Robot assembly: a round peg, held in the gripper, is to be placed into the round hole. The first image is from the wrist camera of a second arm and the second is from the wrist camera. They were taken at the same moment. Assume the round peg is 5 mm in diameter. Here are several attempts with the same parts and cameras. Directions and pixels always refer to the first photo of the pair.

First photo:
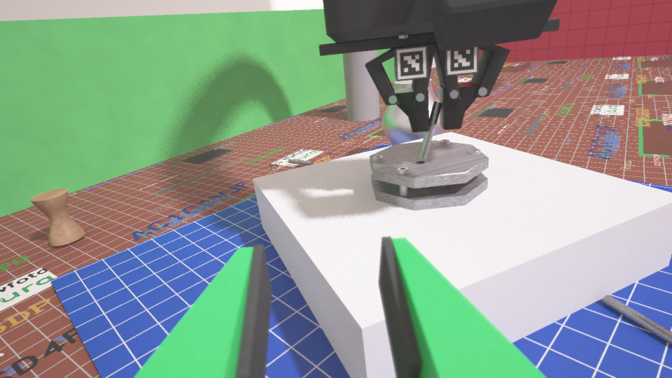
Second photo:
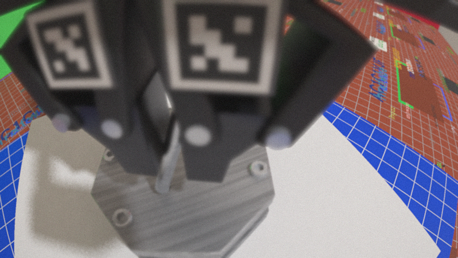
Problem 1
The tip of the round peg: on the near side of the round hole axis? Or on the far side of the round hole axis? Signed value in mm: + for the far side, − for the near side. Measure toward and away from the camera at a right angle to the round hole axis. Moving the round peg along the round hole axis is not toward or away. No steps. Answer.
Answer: -2
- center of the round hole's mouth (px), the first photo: x=420, y=162
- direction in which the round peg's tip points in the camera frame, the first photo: [-0.21, 0.93, 0.30]

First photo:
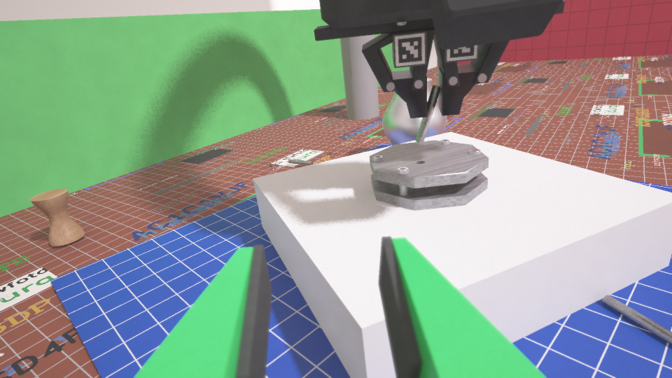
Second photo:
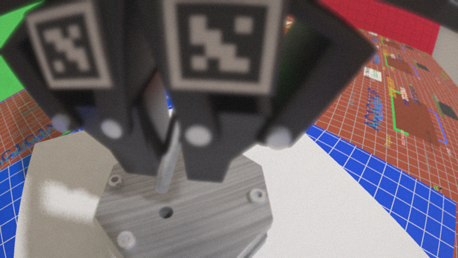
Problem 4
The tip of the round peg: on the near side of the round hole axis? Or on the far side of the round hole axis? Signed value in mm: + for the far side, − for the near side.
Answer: 2
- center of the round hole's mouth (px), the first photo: x=420, y=162
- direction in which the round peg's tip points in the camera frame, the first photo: [-0.21, 0.88, 0.42]

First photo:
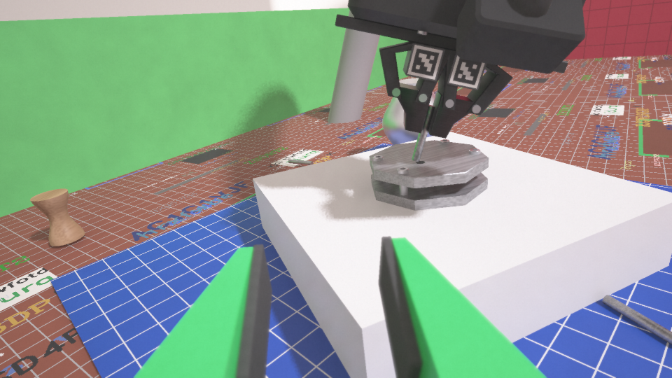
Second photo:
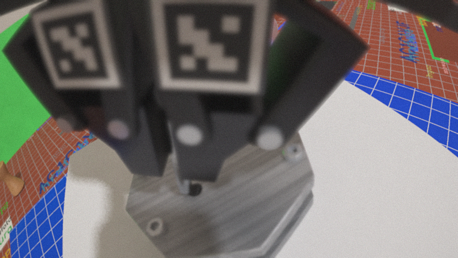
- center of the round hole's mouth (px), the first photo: x=420, y=162
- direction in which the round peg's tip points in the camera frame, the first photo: [-0.19, 0.90, 0.39]

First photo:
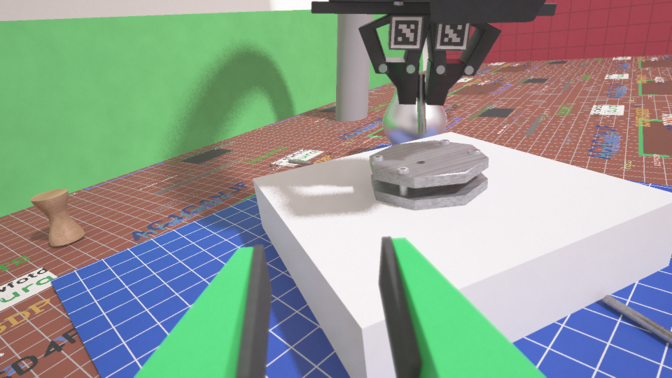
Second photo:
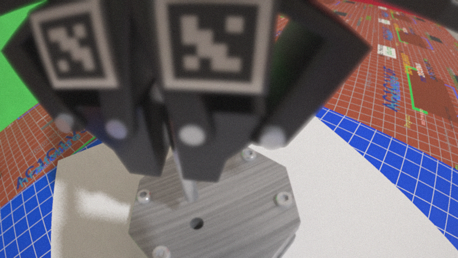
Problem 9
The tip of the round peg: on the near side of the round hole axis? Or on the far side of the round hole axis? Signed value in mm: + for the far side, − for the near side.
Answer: 1
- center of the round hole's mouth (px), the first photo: x=420, y=162
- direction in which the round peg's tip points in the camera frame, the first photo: [0.08, 0.96, 0.25]

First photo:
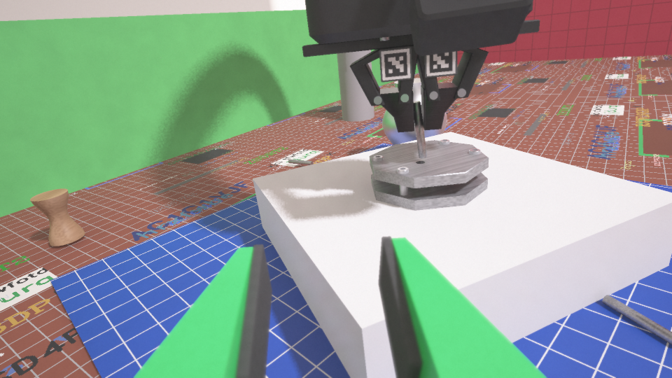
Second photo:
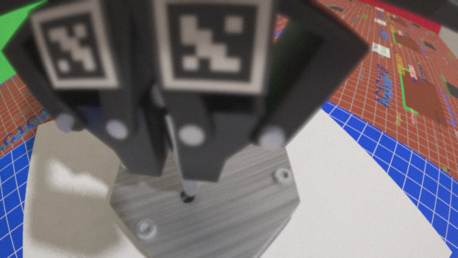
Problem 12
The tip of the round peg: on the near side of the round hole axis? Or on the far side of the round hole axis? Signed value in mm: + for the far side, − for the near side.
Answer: 1
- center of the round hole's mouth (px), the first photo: x=420, y=162
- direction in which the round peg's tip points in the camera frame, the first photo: [0.19, 0.92, 0.33]
